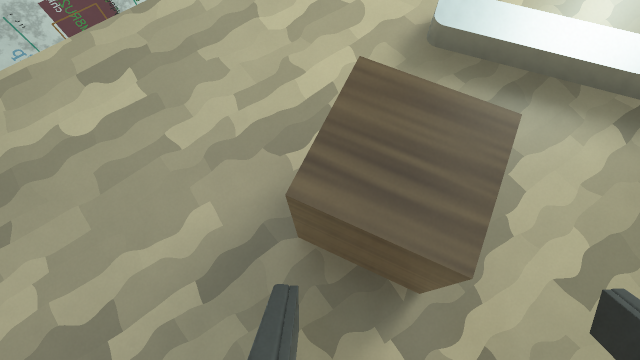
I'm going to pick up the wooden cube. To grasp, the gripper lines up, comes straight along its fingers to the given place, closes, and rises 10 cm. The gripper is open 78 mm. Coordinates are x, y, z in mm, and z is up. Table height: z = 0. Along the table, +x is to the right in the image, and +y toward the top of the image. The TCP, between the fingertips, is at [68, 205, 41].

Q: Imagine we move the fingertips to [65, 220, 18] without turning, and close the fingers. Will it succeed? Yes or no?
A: No

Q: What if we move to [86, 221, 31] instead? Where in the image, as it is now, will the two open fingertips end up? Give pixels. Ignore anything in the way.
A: [361, 251] and [617, 254]
